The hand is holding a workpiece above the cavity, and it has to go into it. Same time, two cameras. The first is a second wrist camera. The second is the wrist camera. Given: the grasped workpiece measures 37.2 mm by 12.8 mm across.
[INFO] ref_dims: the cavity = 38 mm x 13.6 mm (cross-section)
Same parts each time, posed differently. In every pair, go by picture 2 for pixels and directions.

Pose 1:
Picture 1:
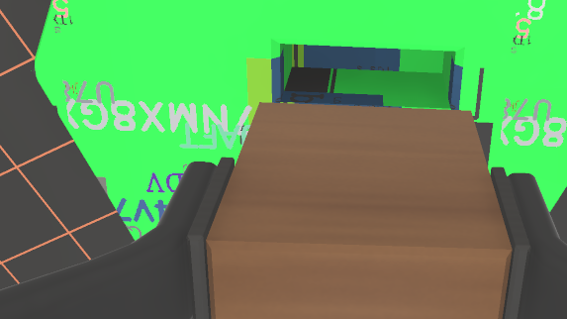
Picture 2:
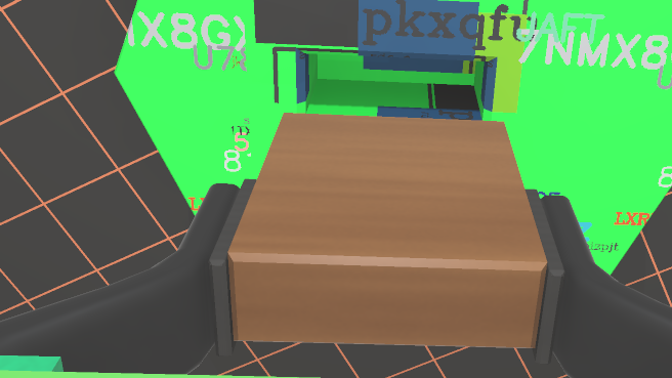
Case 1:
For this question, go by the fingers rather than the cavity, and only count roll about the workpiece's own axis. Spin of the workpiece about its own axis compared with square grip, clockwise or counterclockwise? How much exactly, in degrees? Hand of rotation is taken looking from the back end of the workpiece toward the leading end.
0.0 degrees
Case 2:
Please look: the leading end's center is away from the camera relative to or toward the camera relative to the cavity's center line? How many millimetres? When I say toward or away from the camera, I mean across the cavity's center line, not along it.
0.0 mm
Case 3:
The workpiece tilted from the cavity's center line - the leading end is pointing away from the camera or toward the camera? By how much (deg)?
0.0 degrees
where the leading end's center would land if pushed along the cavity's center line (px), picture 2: (395, 91)
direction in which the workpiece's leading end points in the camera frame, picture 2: [-0.03, -0.41, 0.91]

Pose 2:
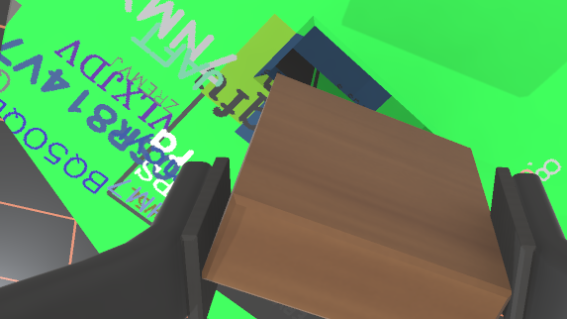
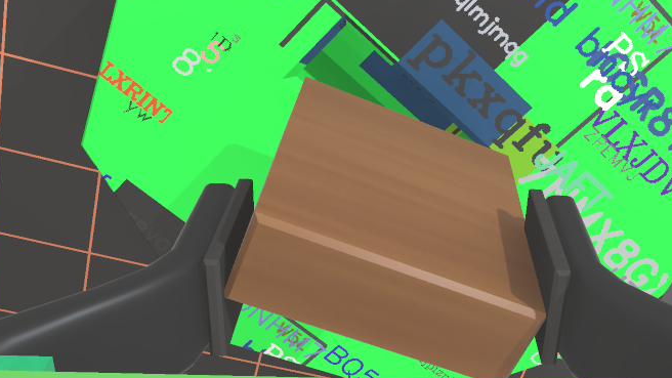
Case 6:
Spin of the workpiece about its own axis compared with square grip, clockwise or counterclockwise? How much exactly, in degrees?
clockwise, 20.6 degrees
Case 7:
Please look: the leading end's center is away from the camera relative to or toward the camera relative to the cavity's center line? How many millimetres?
away, 0.2 mm
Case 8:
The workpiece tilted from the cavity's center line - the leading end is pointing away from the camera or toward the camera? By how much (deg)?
toward, 1.4 degrees
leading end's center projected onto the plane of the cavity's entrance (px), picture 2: (396, 123)
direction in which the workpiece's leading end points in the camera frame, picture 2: [-0.02, -0.43, 0.90]

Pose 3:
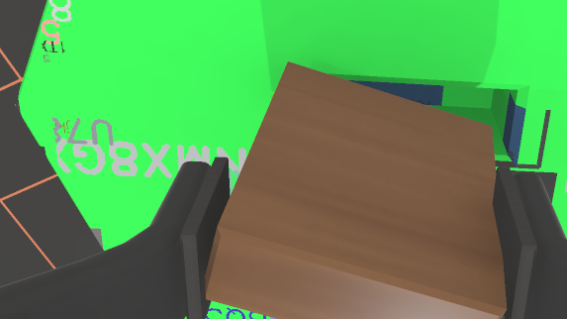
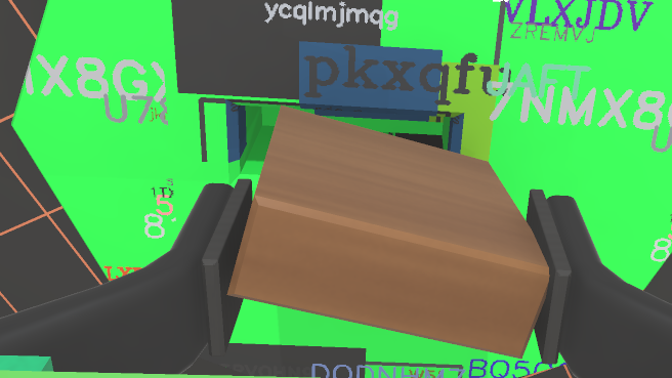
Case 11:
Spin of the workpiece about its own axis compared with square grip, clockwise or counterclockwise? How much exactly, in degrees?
clockwise, 14.8 degrees
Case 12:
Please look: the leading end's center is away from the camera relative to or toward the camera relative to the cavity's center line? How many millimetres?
away, 0.8 mm
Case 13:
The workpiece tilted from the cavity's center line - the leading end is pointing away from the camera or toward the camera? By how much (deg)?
away, 8.6 degrees
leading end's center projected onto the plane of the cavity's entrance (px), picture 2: (377, 158)
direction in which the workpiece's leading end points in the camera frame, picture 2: [-0.12, -0.28, 0.95]

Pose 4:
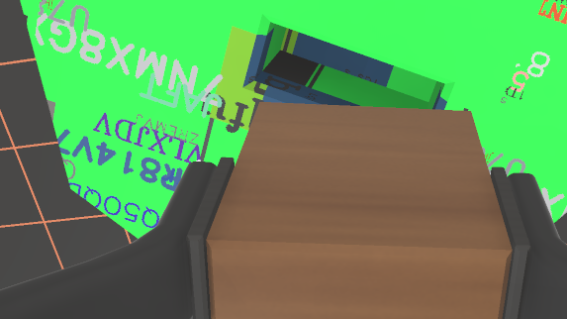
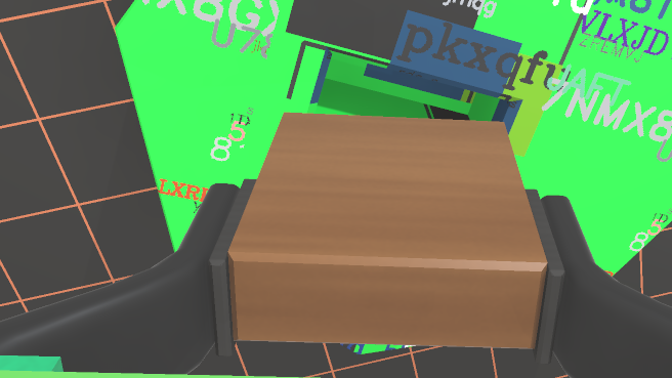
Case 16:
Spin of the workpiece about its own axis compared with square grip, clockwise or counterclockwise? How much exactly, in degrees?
clockwise, 0.2 degrees
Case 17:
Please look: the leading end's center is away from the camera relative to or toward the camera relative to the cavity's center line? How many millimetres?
toward, 3.9 mm
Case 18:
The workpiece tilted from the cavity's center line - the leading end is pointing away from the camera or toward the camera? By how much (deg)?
away, 3.5 degrees
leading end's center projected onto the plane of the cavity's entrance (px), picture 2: (382, 102)
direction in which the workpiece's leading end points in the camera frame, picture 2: [-0.03, -0.41, 0.91]

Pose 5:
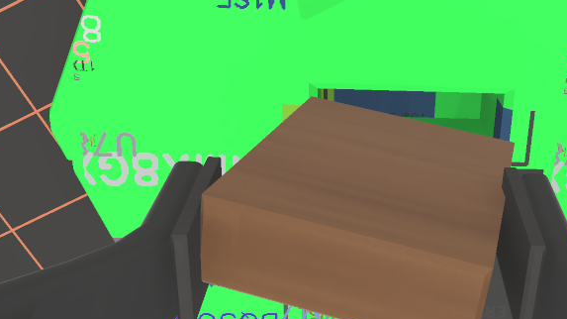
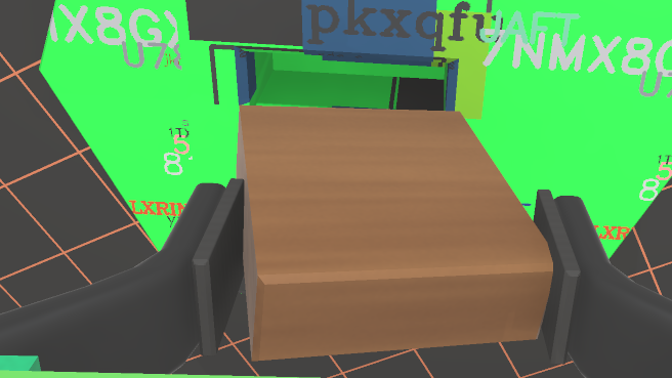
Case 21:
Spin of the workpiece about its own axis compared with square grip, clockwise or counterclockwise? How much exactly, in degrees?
clockwise, 6.2 degrees
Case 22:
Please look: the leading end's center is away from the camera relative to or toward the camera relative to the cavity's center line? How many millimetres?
away, 0.5 mm
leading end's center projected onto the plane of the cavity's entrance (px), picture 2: (358, 99)
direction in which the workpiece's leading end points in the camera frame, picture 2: [-0.26, -0.48, 0.84]

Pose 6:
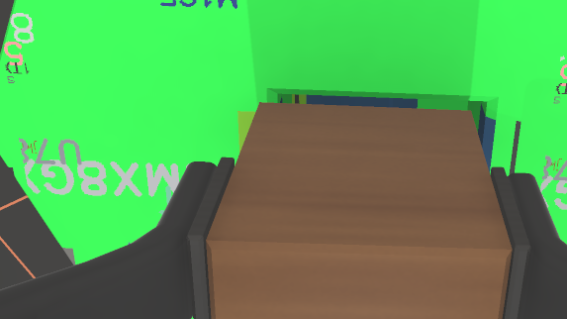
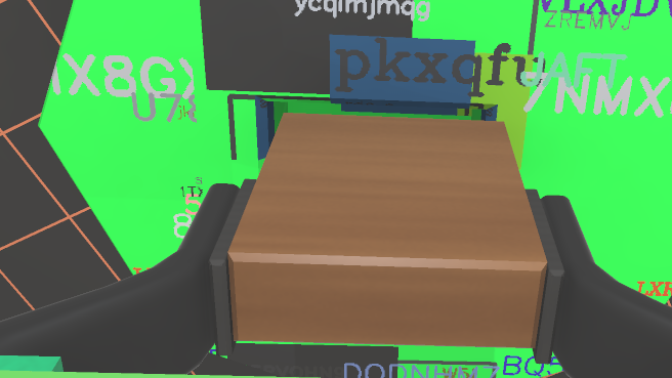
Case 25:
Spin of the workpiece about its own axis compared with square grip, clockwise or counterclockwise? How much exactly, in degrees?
0.0 degrees
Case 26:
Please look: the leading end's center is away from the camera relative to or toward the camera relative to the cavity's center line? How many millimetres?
0.0 mm
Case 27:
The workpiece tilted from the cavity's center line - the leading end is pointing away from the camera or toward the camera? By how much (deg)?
0.0 degrees
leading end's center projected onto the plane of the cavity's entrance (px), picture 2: (393, 146)
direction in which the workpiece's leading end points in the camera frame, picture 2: [-0.03, -0.41, 0.91]
